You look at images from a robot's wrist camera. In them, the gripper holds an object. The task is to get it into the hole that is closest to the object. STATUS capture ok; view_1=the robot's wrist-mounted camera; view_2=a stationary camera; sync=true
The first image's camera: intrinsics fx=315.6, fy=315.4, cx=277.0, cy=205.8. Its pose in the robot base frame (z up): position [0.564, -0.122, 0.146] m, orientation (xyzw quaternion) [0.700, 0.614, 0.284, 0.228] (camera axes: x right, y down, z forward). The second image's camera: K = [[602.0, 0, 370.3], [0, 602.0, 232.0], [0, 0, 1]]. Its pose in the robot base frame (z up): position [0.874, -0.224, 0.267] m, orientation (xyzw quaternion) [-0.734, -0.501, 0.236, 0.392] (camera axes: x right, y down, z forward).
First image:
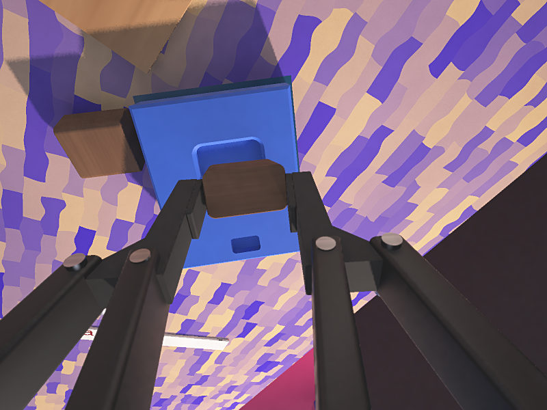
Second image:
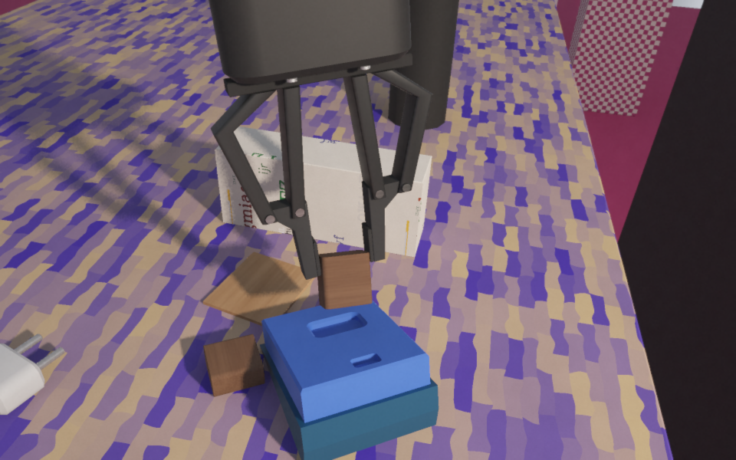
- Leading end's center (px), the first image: [242, 180]
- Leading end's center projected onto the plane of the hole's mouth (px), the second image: [347, 325]
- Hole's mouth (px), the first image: [230, 162]
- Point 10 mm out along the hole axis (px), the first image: [229, 169]
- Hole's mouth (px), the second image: [337, 324]
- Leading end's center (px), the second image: [345, 304]
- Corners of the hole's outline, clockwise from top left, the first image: [193, 148], [259, 139], [265, 176], [202, 185]
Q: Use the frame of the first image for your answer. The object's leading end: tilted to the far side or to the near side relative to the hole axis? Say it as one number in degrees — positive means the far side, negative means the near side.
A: 13
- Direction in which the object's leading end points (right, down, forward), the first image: [-0.16, -0.20, 0.97]
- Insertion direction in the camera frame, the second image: [0.07, 0.94, 0.33]
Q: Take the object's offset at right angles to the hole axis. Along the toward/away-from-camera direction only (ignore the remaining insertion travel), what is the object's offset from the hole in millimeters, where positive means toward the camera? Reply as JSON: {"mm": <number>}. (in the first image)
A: {"mm": -3}
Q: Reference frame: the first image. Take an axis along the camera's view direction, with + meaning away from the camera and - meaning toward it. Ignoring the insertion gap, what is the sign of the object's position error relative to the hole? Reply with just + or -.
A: +
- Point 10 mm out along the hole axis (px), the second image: [335, 308]
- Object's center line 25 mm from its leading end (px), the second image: [342, 259]
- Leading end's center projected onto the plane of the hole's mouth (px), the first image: [242, 170]
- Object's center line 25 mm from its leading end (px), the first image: [245, 189]
